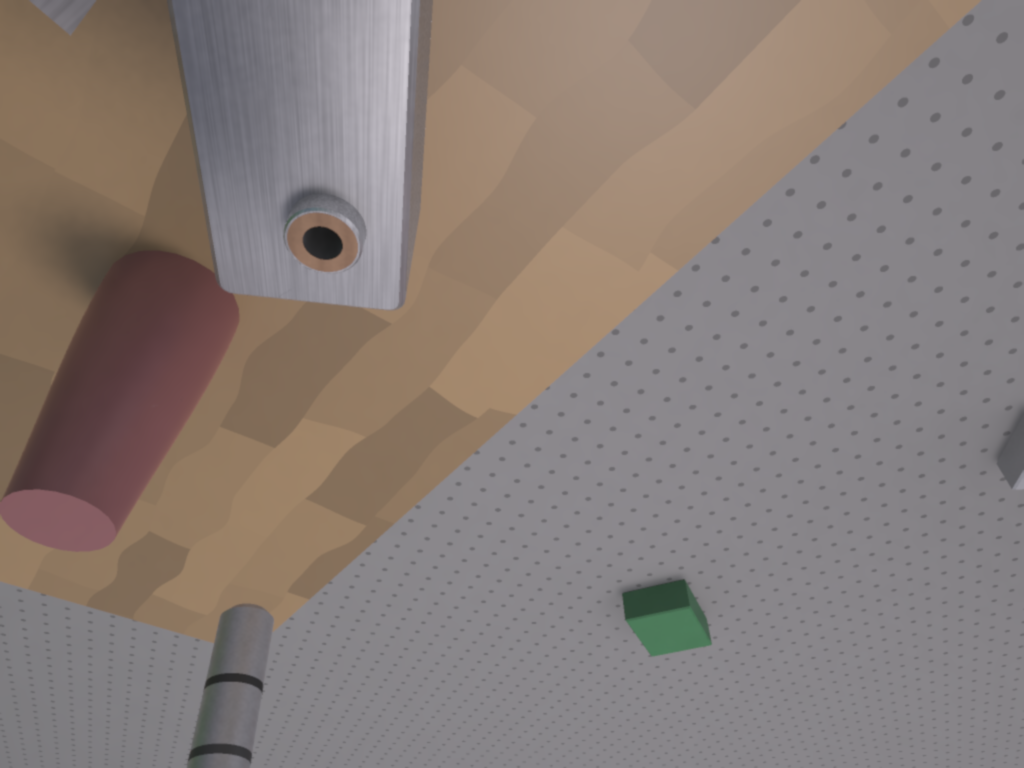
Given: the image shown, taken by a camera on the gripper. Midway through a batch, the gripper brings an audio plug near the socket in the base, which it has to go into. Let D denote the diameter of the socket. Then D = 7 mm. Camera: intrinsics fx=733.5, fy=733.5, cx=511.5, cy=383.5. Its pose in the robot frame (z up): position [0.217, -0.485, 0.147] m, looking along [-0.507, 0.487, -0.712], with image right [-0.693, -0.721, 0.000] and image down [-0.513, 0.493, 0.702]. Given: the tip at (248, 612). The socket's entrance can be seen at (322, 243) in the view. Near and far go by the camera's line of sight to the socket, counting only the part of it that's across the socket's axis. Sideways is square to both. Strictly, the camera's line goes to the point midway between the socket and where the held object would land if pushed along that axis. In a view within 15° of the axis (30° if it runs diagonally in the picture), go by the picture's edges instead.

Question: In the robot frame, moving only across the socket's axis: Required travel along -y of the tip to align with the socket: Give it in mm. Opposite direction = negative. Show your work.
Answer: Move right ≈ -4.8 mm, along [-0.92, -0.40, 0.00]
Move farther from the camera ≈ -10.2 mm, along [-0.40, 0.92, 0.00]
y: -4.8 × -0.4 + -10.2 × 0.92 = -7.5 mm
So: +7.5

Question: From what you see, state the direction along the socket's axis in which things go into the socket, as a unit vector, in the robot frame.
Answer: [0.00, 0.00, -1.00]

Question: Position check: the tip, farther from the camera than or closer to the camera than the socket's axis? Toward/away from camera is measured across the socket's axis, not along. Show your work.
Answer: Tip at (248, 612), socket at (322, 243)
Gap along the axis ≈ 63.5 mm
Pushed straight in, it lands at (336, 294)
Its miss has a component of 45.1 px farther from the camera
Scale that way ≈ 4.41 px/mm
Offset = 45.1 / 4.41 = 10.2 mm
So: farther

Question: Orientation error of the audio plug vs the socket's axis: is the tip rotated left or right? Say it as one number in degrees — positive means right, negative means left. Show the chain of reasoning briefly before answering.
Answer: Tip at (248, 612)
10 mm back along its center line: (232, 693)
If it were straight, that would be at (226, 693)
The difference has a component of 6.5 px right
At about 9.16 px/mm, that's 6.5 / 9.16 = 0.7 mm
Its rear end leans asin(0.7 / 10) = 4° that way, so its tip points left
So: -4

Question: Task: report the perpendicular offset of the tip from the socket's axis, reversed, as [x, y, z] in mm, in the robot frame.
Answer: [8.5, -7.5, 0.0]

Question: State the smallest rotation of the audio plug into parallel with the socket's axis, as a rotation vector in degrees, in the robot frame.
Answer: [-3, 3, 0]

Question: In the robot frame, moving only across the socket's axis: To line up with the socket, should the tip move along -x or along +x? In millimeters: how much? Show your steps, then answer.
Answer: Move right ≈ -4.8 mm, along [-0.92, -0.40, 0.00]
Move farther from the camera ≈ -10.2 mm, along [-0.40, 0.92, 0.00]
x: -4.8 × -0.92 + -10.2 × -0.4 = 8.5 mm
So: +x, 8.5 mm
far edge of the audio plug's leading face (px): (245, 620)
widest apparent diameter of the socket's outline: 42 px
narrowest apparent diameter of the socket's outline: 32 px
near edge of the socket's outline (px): (327, 227)
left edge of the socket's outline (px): (302, 236)
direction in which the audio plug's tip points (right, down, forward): [-0.08, -0.70, 0.71]
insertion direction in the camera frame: [0.00, -0.70, 0.71]
